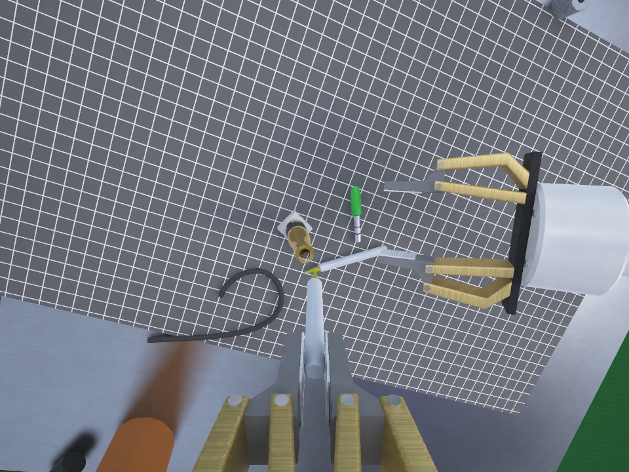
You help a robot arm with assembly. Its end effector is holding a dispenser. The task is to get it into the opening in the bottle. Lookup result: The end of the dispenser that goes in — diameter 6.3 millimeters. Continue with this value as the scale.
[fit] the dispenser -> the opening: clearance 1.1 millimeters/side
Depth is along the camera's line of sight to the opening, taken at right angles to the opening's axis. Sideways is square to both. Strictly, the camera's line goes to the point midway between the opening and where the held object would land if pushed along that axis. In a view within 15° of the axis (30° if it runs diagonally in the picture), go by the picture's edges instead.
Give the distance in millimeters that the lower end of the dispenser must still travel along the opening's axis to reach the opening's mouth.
38.4 mm

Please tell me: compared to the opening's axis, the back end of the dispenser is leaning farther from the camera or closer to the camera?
Farther

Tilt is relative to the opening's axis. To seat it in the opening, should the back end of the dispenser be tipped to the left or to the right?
right

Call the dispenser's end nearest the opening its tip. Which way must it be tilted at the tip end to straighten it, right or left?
left

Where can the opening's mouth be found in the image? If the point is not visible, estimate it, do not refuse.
(304, 254)

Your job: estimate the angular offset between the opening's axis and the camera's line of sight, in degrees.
19 degrees

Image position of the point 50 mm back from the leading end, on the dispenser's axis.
(314, 313)

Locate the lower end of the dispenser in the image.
(314, 271)

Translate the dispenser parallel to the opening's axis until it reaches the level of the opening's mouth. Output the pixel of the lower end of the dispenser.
(307, 253)

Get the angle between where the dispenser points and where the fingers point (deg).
0 degrees

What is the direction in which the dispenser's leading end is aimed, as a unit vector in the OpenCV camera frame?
[0.00, -0.36, 0.93]
